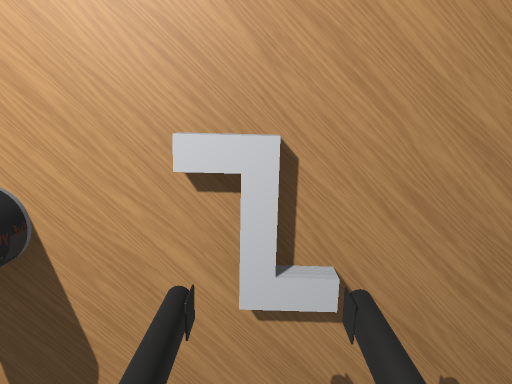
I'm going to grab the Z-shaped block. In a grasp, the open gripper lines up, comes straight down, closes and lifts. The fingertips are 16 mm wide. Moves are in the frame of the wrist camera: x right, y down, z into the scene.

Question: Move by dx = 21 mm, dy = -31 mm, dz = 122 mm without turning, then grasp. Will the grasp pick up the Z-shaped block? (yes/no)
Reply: no

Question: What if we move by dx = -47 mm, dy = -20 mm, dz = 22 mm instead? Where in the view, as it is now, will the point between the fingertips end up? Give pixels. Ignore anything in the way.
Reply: (167, 245)

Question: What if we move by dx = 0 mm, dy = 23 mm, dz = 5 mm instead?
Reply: (268, 354)

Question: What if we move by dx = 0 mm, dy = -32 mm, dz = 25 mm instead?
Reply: (266, 220)
